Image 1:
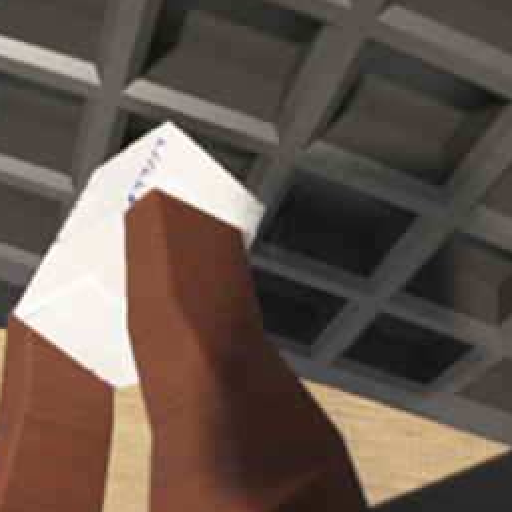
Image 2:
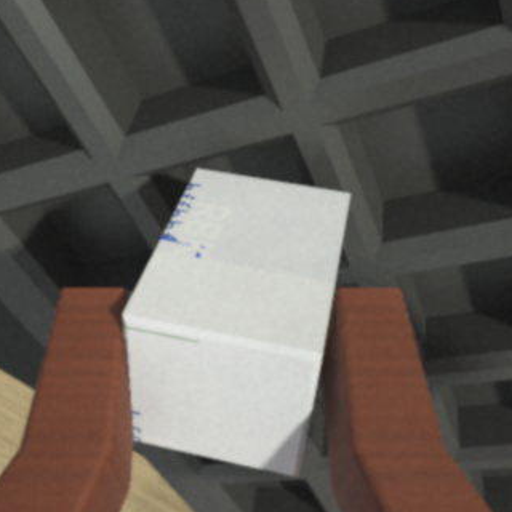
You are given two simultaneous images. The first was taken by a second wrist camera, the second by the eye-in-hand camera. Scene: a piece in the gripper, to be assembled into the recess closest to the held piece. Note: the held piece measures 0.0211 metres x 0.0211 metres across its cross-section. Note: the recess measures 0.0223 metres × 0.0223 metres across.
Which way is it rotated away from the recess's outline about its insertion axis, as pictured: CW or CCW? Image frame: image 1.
CW

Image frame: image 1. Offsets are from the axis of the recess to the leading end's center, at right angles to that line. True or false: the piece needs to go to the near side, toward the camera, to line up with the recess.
False

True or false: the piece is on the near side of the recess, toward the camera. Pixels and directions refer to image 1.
True

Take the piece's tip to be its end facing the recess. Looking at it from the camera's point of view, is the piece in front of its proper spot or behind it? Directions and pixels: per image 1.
front

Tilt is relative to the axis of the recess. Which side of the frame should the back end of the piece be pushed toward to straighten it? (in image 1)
Right
